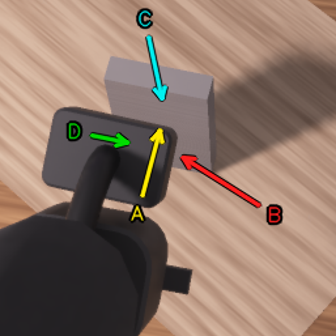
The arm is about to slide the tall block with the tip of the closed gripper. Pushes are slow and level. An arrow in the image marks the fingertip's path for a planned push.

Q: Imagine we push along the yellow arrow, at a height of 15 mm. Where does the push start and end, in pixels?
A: From (142, 195) to (159, 130)

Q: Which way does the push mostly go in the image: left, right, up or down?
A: up

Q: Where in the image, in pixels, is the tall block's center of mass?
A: (164, 119)

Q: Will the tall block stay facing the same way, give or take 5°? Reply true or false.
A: false
